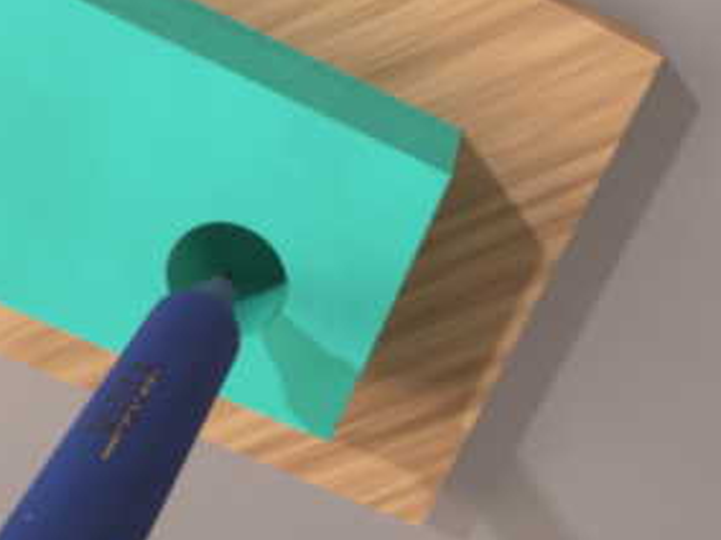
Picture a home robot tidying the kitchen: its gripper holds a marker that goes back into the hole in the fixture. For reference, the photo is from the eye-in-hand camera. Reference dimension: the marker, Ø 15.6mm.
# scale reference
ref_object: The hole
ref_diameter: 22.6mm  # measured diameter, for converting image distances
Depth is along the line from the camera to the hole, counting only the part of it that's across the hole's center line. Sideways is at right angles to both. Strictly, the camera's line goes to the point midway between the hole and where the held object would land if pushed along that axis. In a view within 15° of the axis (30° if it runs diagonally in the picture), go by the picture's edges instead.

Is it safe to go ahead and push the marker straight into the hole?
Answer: Yes. It's lined up and straight, so slide it straight in.

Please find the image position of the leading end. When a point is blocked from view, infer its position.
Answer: (228, 275)

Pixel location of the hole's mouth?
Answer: (226, 281)

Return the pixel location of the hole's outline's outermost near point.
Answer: (255, 232)

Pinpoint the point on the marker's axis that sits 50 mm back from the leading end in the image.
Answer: (162, 389)

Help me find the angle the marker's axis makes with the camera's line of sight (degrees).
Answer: 23°

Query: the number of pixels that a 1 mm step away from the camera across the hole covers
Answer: 4.9

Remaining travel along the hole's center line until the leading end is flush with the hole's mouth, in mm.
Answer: 2 mm

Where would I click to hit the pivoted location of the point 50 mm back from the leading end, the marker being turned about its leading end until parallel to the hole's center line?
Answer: (162, 389)

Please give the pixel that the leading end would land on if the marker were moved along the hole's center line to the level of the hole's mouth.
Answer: (231, 270)

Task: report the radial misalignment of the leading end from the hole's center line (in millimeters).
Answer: 2 mm
